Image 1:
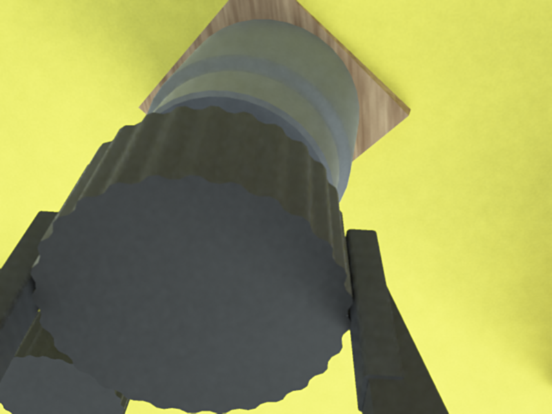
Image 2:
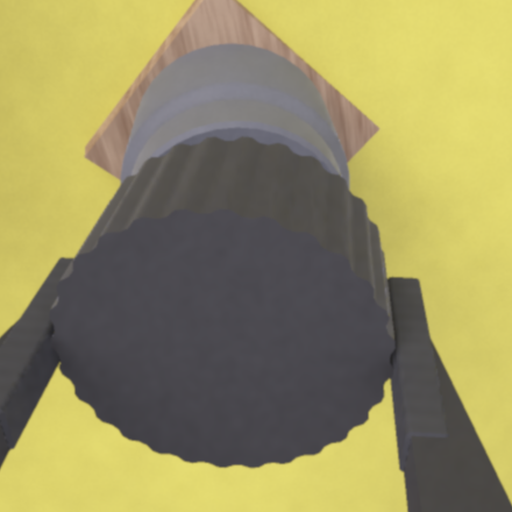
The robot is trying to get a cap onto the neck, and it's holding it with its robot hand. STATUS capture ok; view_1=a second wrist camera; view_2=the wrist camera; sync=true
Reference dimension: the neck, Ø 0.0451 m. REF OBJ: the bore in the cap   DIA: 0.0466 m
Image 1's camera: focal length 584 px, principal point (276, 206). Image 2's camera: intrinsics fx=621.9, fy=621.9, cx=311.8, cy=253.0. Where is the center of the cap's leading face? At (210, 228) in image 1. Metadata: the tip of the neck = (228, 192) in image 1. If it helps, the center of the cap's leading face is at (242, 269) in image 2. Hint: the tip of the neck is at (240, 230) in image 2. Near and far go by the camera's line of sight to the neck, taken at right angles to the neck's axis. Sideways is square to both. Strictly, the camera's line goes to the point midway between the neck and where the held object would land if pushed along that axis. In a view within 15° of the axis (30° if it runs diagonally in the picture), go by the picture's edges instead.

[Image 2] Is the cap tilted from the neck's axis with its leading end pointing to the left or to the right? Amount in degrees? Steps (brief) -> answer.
Leading end at (242, 269)
20 mm back along its center line: (226, 343)
If it were straight, that would be at (246, 343)
The difference has a component of 20.4 px to the left
At about 6.54 px/mm, that's 20.4 / 6.54 = 3.1 mm
Its back end leans asin(3.1 / 20) = 9° that way, so its leading end points to the right
So: right, 9°
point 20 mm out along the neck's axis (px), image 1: (200, 248)
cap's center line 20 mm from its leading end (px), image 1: (195, 298)
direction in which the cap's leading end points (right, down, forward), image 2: [0.03, -0.55, 0.83]
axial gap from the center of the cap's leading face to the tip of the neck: 13.4 mm
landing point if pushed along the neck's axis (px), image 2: (240, 230)
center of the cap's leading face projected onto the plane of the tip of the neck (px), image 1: (228, 192)
